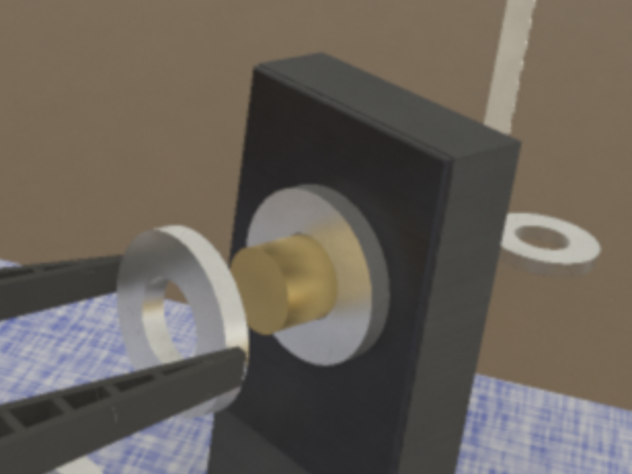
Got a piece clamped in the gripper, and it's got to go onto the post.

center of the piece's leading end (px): [190, 318]
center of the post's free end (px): [258, 290]
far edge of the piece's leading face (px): [143, 332]
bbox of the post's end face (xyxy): [229, 247, 288, 334]
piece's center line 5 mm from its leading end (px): [175, 322]
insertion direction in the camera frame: [0.82, -0.15, 0.55]
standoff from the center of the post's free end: 23.2 mm
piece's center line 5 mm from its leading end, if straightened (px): [175, 322]
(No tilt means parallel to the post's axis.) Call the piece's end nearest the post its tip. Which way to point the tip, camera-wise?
Away from the camera.
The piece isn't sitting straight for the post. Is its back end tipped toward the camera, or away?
Away
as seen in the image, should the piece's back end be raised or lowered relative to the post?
it should be lowered.
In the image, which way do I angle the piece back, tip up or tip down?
Tip up
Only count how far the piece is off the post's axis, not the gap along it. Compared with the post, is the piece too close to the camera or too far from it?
Too far
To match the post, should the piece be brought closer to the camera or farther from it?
Closer
